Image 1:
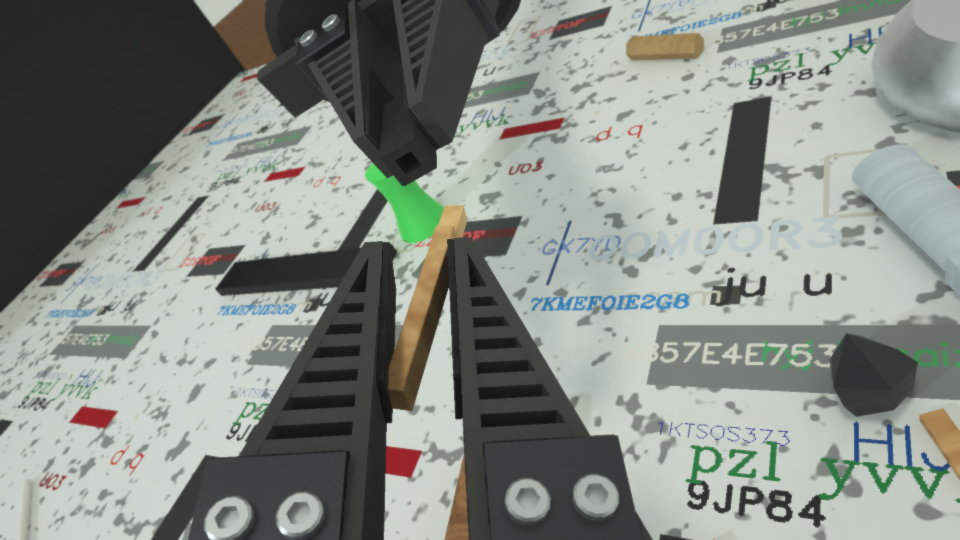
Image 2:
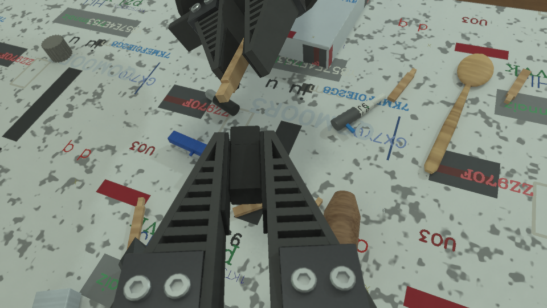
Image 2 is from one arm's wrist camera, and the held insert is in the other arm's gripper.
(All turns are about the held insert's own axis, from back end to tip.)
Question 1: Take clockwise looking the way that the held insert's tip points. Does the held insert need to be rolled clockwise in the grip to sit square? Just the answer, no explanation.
Yes

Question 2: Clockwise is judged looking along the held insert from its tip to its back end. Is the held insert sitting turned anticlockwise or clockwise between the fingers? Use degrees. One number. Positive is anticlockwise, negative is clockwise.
-10

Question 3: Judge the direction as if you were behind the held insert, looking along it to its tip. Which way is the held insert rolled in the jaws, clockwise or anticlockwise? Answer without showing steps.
Anticlockwise
